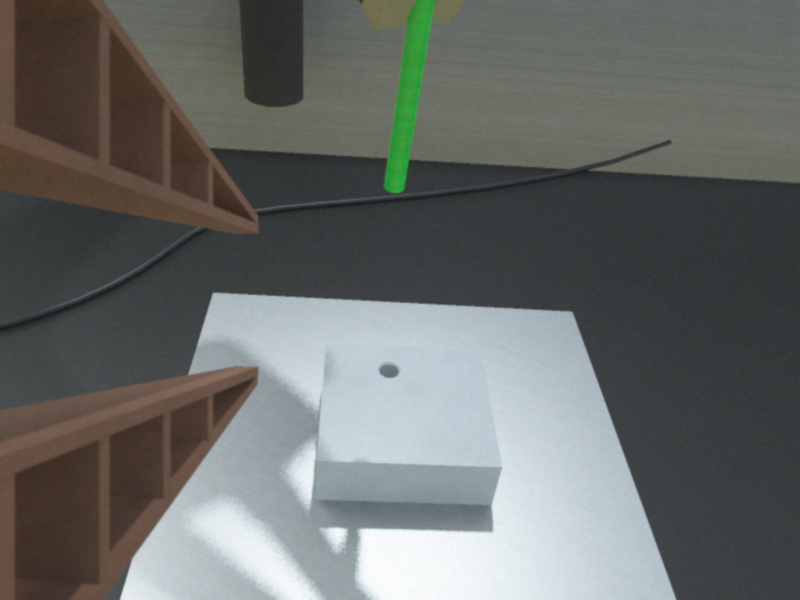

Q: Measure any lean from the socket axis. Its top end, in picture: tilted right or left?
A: right
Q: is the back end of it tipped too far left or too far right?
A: right
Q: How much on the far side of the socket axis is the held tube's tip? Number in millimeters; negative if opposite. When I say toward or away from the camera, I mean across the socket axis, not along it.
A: -3
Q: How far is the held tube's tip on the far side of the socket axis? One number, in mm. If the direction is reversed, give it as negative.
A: -3
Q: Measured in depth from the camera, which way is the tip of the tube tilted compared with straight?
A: Away from the camera
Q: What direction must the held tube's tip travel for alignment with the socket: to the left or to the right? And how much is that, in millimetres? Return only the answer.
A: 5 mm right
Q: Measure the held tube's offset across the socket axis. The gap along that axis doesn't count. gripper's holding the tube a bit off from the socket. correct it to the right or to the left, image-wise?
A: to the right
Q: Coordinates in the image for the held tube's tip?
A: (393, 187)
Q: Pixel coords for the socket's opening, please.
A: (389, 369)
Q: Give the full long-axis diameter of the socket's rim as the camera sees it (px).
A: 20
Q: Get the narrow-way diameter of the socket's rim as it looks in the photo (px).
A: 14
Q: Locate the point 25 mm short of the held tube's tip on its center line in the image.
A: (404, 115)
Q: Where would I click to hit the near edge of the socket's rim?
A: (388, 376)
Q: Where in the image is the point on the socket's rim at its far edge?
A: (389, 363)
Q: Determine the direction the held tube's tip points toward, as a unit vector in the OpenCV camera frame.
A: [-0.14, 0.75, 0.65]
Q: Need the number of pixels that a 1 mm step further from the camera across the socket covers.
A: 1.7
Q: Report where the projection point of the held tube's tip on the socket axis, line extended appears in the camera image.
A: (409, 183)
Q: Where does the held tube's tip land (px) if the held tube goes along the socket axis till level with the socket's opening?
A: (376, 374)
